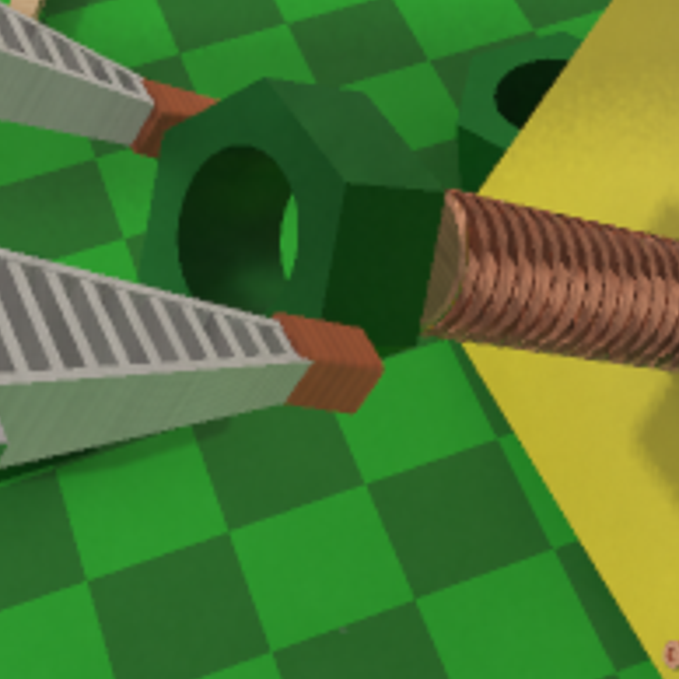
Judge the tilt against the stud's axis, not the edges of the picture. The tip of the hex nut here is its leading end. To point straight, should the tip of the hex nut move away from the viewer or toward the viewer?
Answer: toward
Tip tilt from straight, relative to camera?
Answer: 9° away from the camera.
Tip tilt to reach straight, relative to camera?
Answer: 9° toward the camera.
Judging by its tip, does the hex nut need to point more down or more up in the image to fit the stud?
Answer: down
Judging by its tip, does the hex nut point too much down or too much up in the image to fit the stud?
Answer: up
